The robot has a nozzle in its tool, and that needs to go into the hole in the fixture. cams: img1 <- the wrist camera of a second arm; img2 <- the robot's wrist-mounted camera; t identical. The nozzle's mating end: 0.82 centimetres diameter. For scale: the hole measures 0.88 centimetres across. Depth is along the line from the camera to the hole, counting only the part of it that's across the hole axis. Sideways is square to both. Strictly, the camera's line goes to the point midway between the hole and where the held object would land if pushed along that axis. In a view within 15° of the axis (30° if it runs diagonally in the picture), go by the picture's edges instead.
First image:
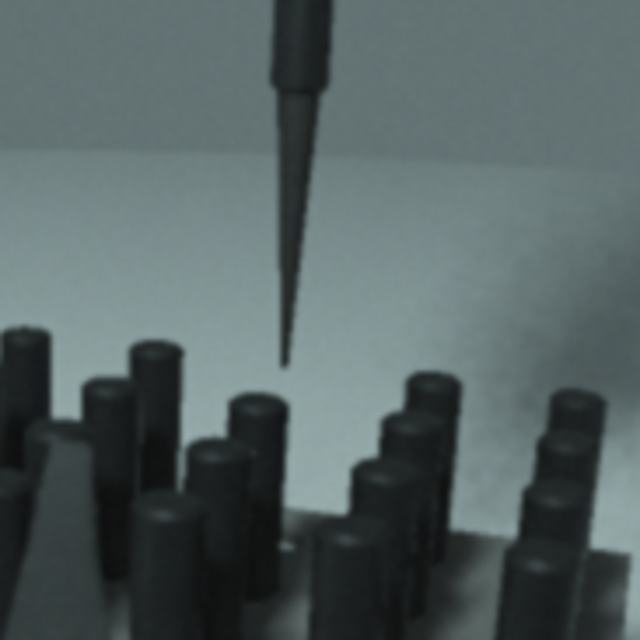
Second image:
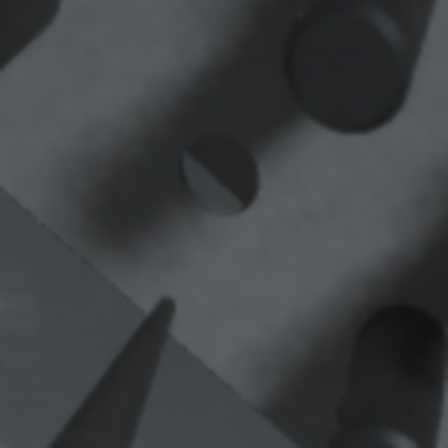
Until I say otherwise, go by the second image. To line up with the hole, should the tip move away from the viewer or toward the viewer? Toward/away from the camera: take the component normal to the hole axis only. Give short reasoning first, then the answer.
The second image: tip at (167, 304), hole at (219, 175)
The first image: tip at (284, 368), hole at (282, 539)
Let g be the gap along the axis, d the offset away from the second image's camera, and s the offset to the right in the second image
s ≈ 1.6 mm
In the second image it looks 12.6 mm out along the axis: 0.32 g + 0.95 d - 0.01 s = 12.6
In the first image it looks 32.7 mm out along the axis: 0.93 g + 0.37 d + 0.01 s = 32.7
Solving: g = 34.5 mm, d = 1.7 mm
So: Toward

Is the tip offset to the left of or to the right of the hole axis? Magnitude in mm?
Right, 1.6 mm
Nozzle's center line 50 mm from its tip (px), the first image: (298, 106)
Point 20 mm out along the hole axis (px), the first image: (288, 443)
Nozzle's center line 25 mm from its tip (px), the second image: (109, 417)
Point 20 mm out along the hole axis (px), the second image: (186, 233)
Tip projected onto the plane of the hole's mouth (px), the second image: (226, 195)
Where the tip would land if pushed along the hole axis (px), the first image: (274, 536)
